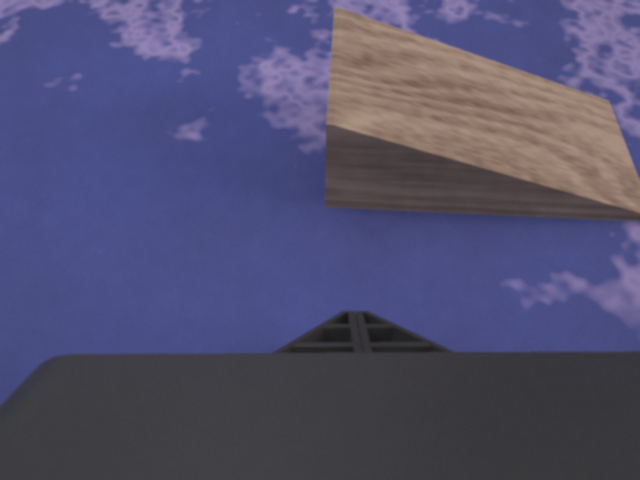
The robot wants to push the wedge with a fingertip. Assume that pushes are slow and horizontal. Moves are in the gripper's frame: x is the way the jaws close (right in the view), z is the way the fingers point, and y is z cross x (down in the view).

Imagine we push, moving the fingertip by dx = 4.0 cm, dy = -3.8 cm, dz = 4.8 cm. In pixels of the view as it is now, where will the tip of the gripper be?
[462, 160]

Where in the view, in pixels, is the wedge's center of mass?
[440, 125]

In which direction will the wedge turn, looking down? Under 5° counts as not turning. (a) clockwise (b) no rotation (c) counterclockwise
c

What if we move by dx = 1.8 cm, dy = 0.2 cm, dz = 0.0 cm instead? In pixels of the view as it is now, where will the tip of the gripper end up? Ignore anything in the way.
[417, 333]

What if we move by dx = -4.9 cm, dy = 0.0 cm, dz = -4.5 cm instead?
[115, 439]
